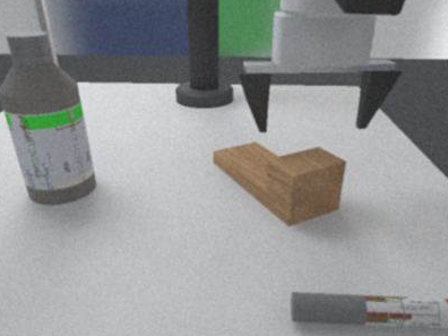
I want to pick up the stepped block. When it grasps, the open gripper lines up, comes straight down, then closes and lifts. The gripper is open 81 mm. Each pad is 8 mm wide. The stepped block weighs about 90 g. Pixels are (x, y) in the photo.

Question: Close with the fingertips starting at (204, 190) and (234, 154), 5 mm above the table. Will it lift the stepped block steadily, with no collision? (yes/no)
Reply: no
